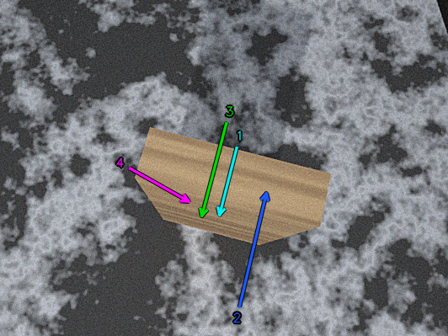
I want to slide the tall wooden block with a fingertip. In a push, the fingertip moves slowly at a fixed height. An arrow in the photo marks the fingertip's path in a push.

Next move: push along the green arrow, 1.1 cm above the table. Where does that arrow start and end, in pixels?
From (226, 123) to (201, 215)

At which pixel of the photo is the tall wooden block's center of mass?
(221, 203)

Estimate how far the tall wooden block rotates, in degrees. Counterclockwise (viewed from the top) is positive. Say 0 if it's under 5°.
16
